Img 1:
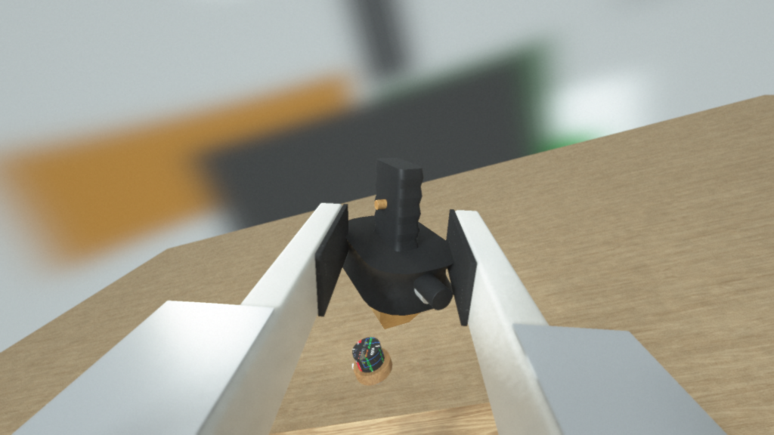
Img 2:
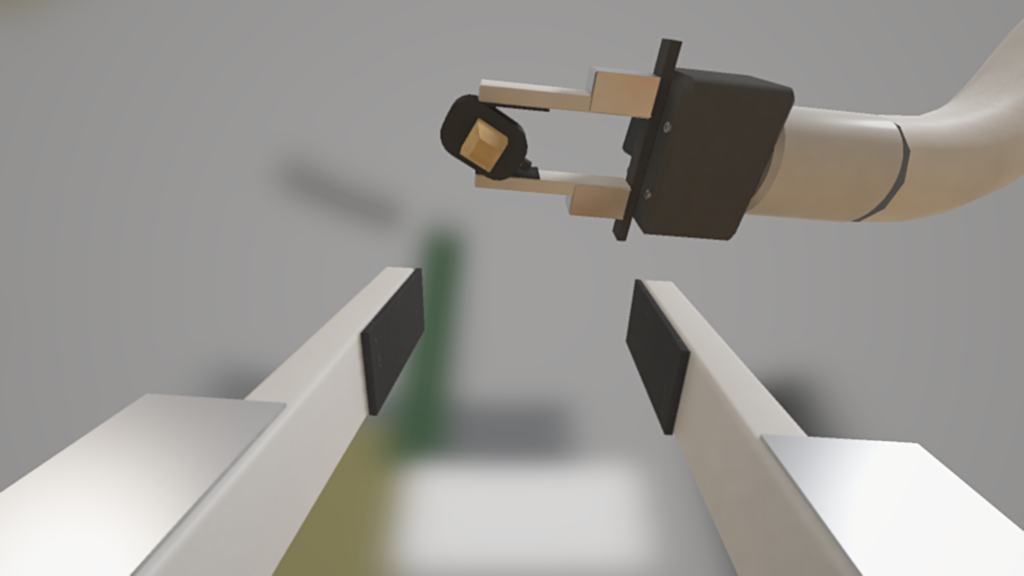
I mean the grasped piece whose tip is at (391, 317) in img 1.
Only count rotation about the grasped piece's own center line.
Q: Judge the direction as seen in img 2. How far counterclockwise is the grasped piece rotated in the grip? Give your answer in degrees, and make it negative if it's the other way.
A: -28.1
